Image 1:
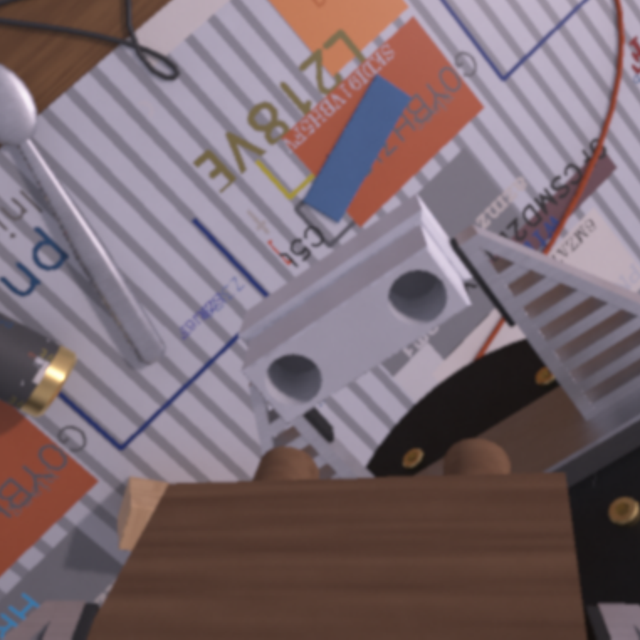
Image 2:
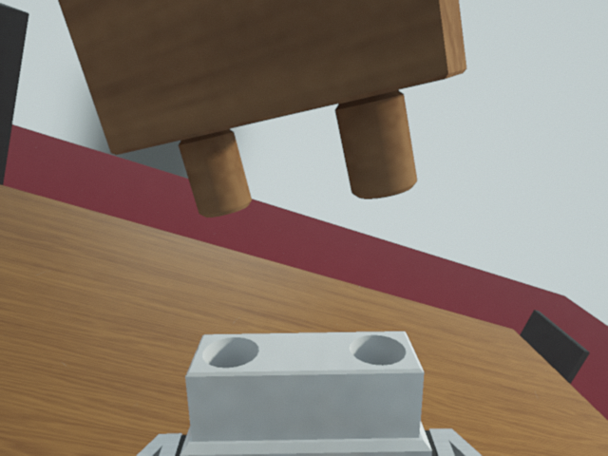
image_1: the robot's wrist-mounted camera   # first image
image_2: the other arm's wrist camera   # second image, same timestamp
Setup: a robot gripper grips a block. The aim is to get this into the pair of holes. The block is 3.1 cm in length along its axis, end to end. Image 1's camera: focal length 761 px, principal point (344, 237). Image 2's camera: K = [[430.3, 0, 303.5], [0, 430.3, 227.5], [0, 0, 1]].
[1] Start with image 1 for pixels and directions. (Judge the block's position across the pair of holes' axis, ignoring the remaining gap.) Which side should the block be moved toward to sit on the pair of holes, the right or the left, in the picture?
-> left
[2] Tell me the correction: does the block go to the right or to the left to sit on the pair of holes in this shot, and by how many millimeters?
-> To the left, 2.6 millimeters
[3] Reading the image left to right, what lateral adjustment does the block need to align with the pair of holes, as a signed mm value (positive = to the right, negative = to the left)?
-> -2.6 mm
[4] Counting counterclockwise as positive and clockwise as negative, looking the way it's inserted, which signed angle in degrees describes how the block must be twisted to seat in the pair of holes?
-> 26°
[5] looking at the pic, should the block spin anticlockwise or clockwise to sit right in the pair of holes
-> anticlockwise
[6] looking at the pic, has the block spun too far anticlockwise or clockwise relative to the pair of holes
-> clockwise
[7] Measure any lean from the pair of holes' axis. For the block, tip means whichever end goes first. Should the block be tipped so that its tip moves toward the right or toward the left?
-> Its tip should move toward the left.
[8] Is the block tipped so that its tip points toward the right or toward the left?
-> Its tip points toward the right.
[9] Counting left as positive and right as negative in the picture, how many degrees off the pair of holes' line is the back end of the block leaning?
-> 10°
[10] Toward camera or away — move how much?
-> 5.0 mm toward the camera.
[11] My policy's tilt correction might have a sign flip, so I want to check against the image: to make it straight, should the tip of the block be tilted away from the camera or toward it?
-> The tip should be tilted away from the camera.
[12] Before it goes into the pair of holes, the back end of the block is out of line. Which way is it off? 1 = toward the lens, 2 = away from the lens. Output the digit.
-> 2
